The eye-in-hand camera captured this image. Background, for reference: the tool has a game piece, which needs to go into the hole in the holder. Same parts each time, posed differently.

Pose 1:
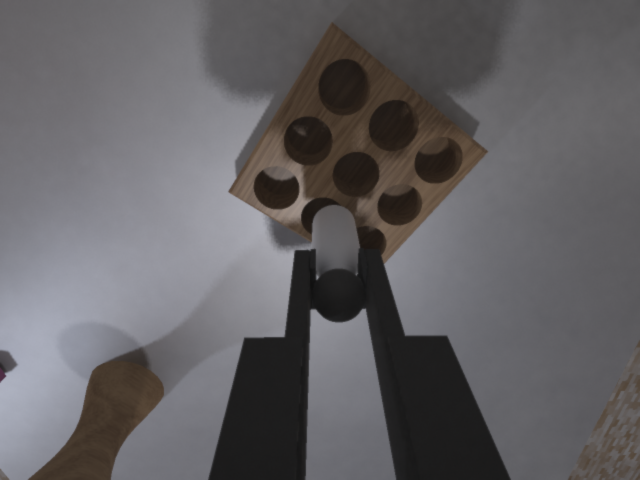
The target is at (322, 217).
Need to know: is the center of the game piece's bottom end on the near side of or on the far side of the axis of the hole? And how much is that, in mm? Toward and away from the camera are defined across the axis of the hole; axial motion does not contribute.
far side, 3 mm
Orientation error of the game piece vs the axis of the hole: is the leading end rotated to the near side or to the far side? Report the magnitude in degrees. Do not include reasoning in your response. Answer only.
far side, 1 degree
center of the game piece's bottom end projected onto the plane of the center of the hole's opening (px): (333, 221)
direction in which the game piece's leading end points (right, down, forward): [0.00, -0.47, 0.88]

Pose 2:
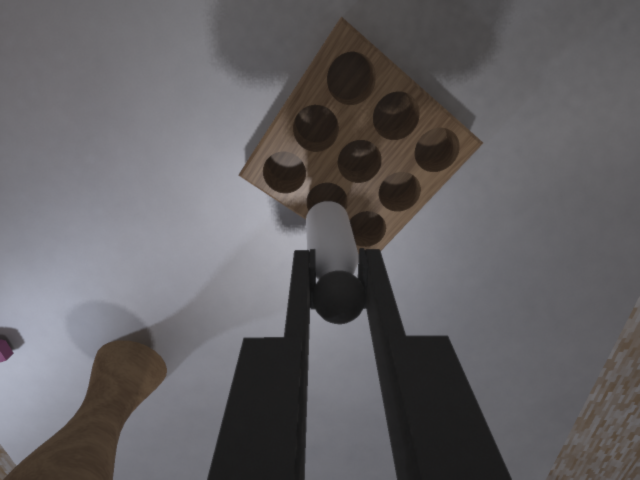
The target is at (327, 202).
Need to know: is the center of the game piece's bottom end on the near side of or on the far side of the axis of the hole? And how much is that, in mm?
far side, 3 mm
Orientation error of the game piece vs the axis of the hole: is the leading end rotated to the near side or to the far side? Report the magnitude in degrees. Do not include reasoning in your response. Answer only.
near side, 2 degrees
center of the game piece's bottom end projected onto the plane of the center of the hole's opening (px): (326, 206)
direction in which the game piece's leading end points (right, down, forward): [-0.05, -0.51, 0.86]

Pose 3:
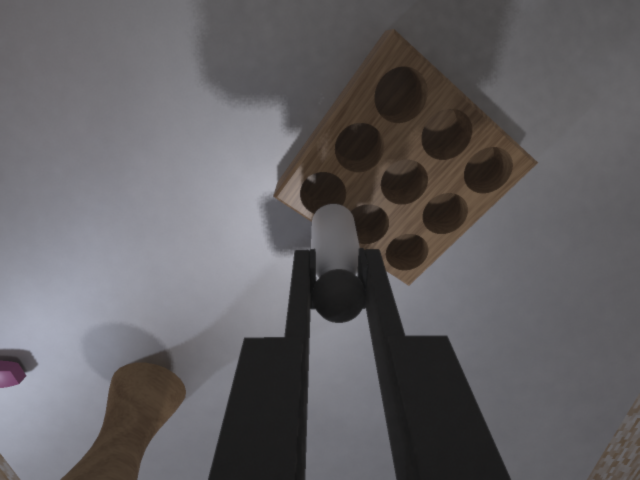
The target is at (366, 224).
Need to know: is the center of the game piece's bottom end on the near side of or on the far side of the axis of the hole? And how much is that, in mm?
near side, 5 mm
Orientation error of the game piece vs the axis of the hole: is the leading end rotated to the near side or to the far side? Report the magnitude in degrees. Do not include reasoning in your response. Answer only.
0 degrees
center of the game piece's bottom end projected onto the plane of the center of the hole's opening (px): (332, 223)
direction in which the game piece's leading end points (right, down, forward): [0.00, -0.48, 0.88]

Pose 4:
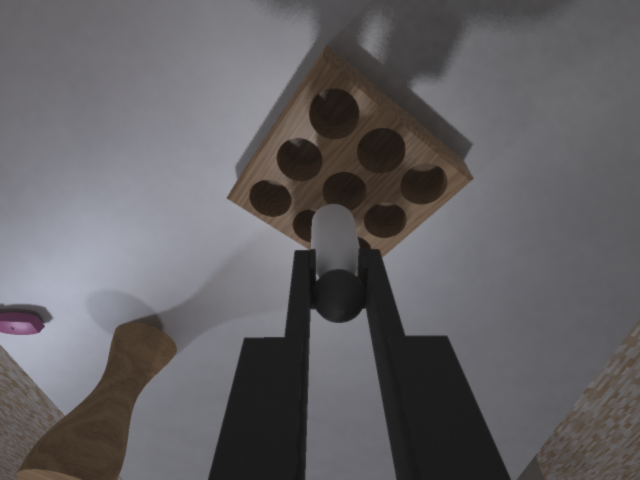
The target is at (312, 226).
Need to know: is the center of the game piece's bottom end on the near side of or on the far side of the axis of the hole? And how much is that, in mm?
near side, 13 mm
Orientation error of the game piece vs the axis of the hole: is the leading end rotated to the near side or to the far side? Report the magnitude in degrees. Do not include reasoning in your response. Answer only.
far side, 9 degrees
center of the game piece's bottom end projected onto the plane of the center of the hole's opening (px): (334, 211)
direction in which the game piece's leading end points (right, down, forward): [0.00, -0.48, 0.88]

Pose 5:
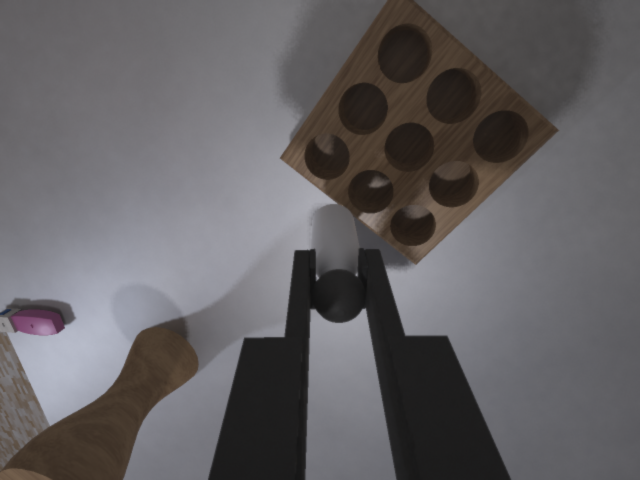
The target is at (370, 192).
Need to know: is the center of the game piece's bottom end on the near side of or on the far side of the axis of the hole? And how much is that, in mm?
far side, 20 mm
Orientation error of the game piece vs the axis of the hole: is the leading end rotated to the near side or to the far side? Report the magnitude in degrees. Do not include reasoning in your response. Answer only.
near side, 2 degrees
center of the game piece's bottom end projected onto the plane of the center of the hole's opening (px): (335, 218)
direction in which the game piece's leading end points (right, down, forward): [0.00, -0.48, 0.88]

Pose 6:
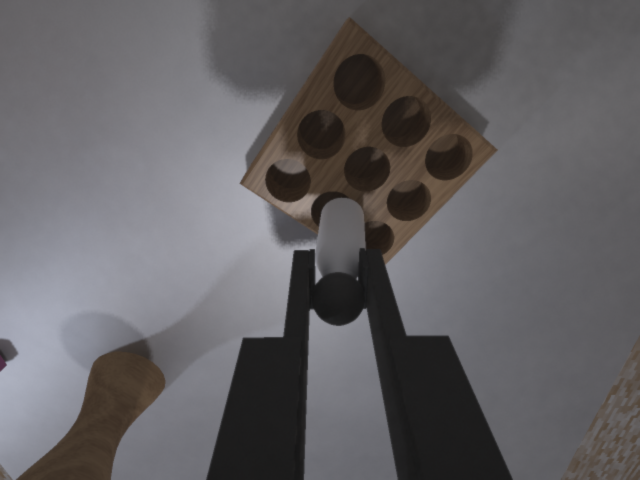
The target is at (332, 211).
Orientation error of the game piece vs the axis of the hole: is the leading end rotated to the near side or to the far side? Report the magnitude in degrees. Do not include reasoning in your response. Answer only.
near side, 4 degrees
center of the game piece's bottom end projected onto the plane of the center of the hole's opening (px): (341, 211)
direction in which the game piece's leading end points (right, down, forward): [0.08, -0.55, 0.83]

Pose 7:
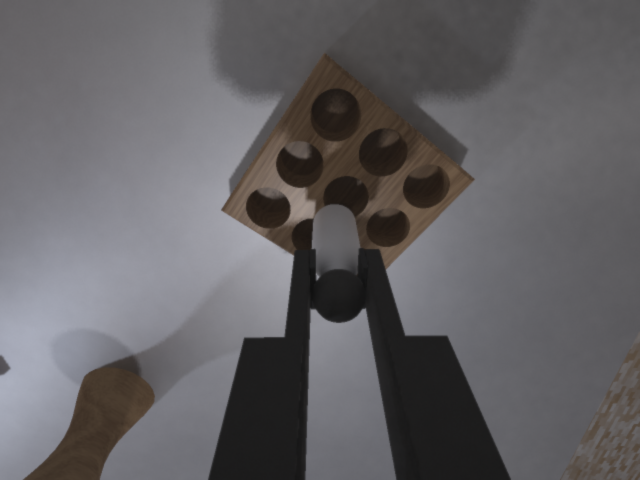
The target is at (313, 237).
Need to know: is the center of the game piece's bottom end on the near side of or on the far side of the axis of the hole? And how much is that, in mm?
near side, 10 mm
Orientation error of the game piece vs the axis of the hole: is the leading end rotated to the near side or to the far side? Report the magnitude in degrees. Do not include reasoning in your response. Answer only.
0 degrees
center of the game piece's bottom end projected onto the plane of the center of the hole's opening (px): (334, 221)
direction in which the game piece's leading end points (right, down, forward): [0.01, -0.48, 0.88]

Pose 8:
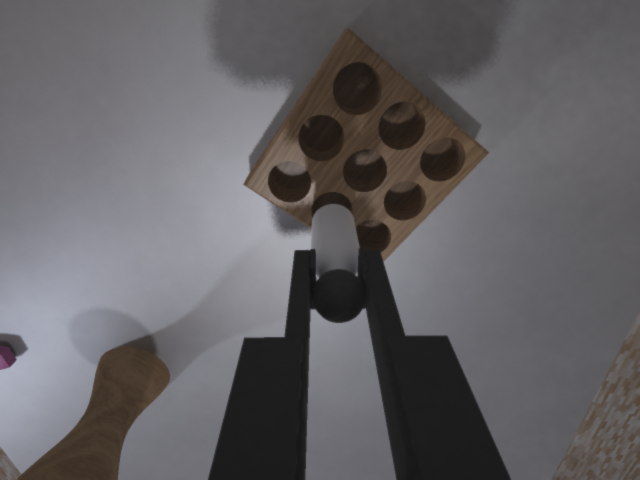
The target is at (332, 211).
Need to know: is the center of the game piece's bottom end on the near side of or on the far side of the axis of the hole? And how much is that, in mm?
0 mm
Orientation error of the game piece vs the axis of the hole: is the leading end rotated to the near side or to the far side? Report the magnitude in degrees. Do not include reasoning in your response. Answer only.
0 degrees
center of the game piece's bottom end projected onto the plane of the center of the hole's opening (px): (332, 211)
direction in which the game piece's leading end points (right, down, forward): [0.00, -0.48, 0.88]
